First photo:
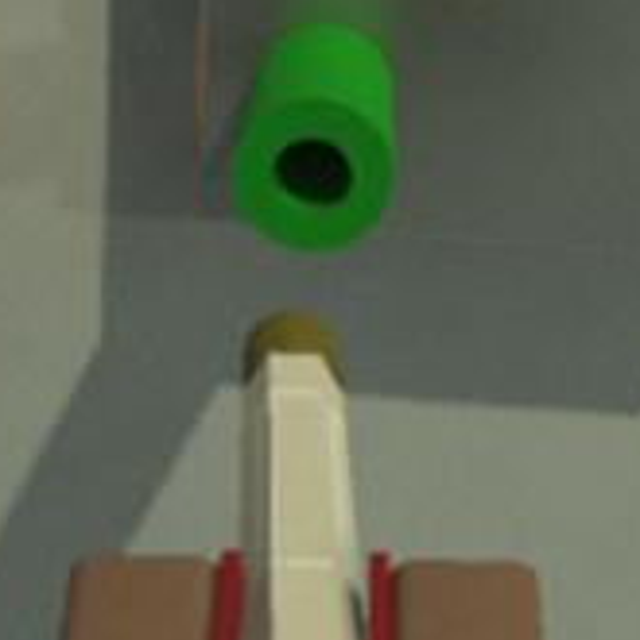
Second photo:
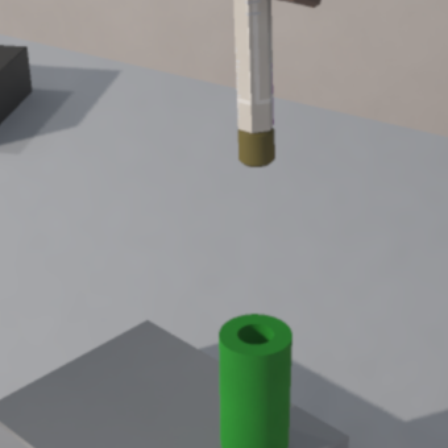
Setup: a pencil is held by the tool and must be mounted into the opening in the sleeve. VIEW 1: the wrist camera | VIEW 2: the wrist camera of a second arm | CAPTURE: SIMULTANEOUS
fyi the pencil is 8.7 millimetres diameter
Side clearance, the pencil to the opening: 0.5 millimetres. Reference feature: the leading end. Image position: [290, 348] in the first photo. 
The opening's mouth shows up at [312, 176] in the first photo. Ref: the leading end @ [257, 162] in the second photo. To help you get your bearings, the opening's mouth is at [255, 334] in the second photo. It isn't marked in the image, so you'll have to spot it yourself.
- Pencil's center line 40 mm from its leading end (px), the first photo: [299, 597]
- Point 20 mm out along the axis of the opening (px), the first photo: [304, 234]
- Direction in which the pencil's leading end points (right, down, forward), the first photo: [-0.06, -0.40, 0.92]
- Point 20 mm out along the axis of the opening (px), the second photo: [256, 269]
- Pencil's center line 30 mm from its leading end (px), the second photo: [253, 37]
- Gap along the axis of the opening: 5.0 cm
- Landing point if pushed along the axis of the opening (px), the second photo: [255, 334]
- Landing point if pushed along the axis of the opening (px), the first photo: [312, 176]
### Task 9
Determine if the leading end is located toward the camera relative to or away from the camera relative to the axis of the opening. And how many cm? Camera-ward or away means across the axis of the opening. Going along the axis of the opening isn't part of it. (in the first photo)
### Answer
0.0 cm
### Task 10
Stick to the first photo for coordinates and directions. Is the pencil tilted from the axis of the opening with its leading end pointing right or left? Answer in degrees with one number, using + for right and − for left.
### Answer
-4
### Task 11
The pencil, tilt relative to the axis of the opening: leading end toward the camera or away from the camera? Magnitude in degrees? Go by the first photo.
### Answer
Toward, 1°
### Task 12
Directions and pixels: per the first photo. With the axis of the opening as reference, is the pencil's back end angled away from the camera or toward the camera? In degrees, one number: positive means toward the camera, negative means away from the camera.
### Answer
-1
